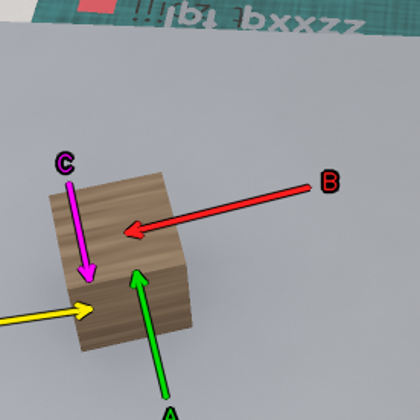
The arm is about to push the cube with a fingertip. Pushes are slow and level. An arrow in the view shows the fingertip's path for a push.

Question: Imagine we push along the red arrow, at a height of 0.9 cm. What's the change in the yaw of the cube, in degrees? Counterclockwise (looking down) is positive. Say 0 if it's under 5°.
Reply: 39
